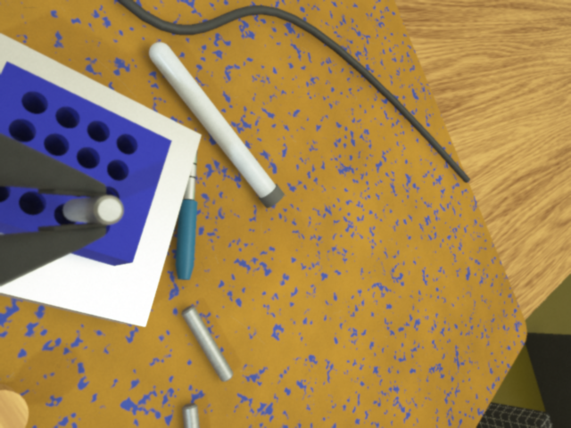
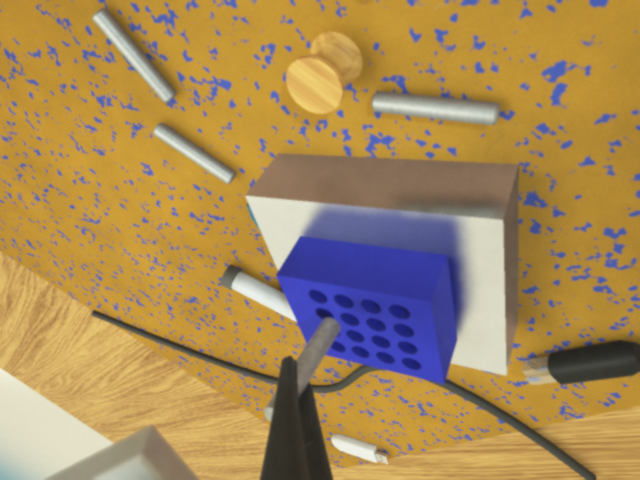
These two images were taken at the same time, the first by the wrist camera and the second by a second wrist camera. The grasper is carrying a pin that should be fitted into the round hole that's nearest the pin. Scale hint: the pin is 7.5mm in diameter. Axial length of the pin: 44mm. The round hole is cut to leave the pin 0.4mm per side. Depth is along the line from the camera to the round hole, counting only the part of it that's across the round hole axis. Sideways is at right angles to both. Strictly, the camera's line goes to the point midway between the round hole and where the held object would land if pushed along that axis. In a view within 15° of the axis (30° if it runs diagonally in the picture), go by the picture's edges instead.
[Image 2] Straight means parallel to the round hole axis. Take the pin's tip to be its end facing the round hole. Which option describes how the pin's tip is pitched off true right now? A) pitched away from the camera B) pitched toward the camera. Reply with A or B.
A
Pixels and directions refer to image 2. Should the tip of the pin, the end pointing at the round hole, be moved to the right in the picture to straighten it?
No
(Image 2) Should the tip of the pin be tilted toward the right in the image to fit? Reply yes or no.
no
